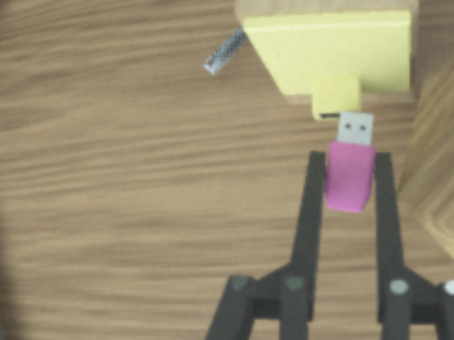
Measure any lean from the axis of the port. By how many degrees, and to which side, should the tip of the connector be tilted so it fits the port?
6° to the left
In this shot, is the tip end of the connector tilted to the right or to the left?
It's tilted to the right.
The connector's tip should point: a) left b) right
a
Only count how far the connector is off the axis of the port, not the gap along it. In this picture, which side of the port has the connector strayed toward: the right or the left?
It has strayed toward the right.
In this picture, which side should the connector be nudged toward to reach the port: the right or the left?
It should be nudged toward the left.
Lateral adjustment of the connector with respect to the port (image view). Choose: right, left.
Left
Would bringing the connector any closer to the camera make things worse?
Yes
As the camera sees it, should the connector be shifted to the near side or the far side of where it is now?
the far side
